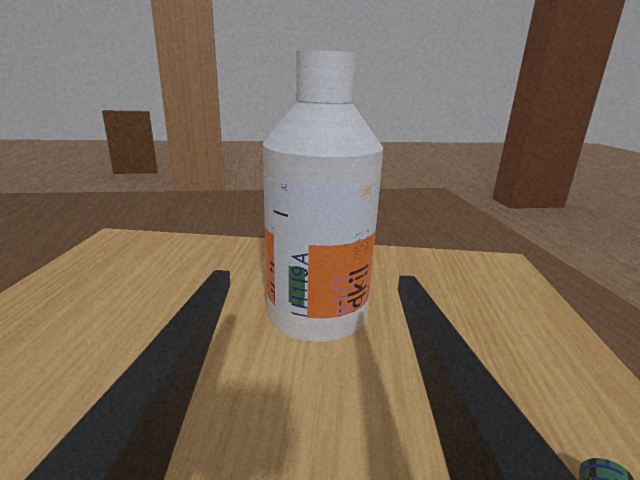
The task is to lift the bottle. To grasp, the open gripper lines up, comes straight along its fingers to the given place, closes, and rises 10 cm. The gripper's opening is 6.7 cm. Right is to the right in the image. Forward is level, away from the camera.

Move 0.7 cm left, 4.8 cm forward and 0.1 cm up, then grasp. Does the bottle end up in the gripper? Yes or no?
No

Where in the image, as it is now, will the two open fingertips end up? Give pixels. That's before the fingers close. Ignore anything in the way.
[236, 229] and [368, 233]

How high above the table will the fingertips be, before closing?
6.0 cm

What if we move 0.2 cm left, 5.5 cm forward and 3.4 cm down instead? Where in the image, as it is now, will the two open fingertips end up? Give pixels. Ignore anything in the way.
[250, 283] and [369, 286]

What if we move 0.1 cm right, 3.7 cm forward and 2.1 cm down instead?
[250, 279] and [383, 283]

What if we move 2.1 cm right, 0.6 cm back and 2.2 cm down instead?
[280, 332] and [445, 337]

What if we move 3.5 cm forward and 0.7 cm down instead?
[246, 255] and [383, 259]

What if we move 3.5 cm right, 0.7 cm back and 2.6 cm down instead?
[316, 343] and [479, 348]

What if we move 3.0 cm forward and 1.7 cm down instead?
[245, 279] and [383, 283]

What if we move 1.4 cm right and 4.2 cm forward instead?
[277, 237] and [411, 241]
